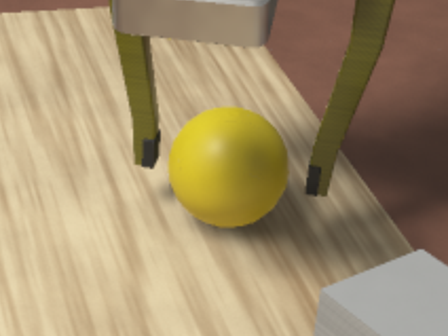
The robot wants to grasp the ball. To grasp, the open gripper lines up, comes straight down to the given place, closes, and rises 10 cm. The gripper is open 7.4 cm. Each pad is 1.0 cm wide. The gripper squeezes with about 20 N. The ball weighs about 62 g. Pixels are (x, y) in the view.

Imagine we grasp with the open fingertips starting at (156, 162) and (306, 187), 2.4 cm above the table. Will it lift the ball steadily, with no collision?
Yes.
